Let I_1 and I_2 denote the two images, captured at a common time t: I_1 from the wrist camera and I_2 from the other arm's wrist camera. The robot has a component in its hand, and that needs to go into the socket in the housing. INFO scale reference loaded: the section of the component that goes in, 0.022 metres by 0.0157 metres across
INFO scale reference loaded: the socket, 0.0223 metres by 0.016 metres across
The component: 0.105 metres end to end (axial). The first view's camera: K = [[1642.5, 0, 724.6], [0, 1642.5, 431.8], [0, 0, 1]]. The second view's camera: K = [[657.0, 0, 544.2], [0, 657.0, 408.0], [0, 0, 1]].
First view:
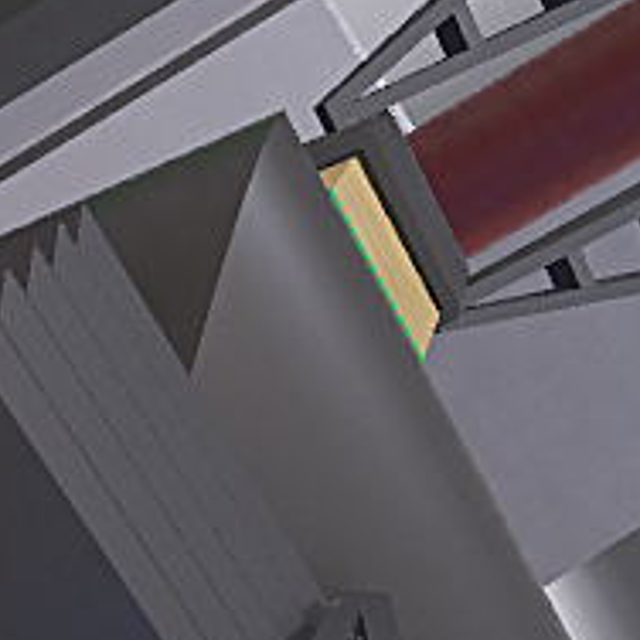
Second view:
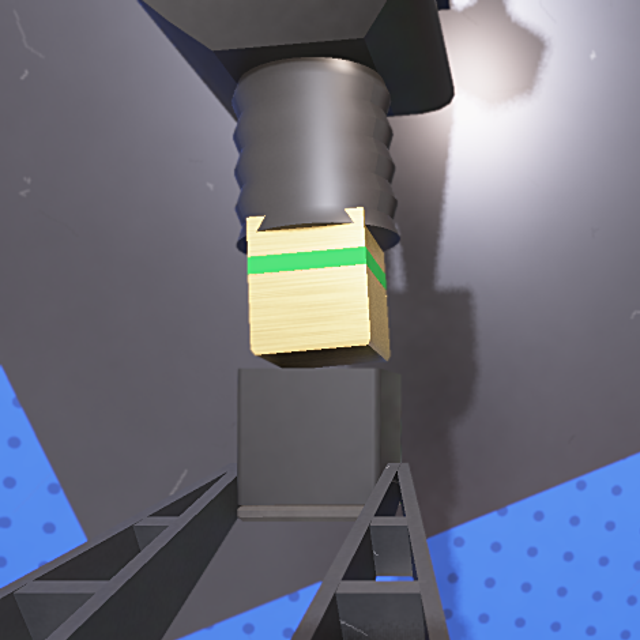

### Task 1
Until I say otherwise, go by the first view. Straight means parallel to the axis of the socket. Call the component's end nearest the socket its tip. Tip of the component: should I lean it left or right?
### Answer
Left.
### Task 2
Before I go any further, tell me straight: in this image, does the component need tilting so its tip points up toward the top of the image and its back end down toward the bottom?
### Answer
No
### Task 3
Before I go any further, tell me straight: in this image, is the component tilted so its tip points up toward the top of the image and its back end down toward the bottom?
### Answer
Yes
